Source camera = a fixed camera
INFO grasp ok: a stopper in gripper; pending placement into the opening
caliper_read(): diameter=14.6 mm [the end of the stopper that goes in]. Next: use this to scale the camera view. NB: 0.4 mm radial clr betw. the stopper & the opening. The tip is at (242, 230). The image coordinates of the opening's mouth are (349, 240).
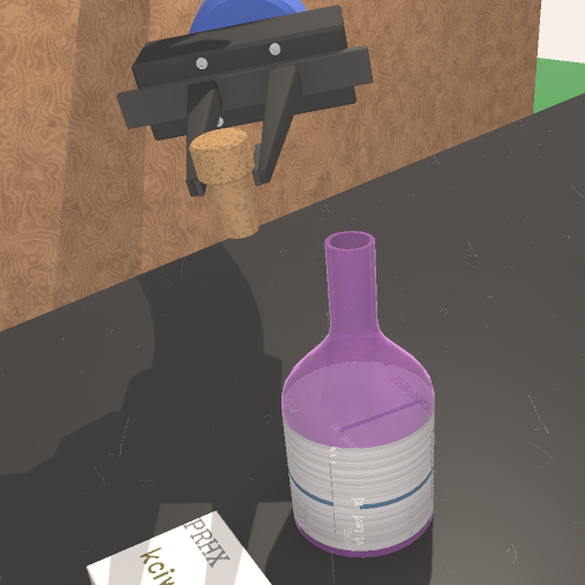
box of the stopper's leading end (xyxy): [226, 222, 259, 238]
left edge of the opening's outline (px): (329, 242)
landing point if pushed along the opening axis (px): (244, 246)

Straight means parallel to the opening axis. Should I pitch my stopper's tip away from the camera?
No.

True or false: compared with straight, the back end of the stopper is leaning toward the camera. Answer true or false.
true
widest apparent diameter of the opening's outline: 41 px
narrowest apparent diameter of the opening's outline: 16 px
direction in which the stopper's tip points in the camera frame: [0.17, 0.78, 0.60]
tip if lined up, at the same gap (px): (348, 224)
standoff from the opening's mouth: 6 mm
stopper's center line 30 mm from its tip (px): (221, 153)
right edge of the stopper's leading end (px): (259, 227)

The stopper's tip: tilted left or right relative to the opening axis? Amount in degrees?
right, 8°

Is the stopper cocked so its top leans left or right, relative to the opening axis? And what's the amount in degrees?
left, 8°
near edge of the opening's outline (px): (351, 248)
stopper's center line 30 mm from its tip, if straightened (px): (232, 149)
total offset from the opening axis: 39 mm
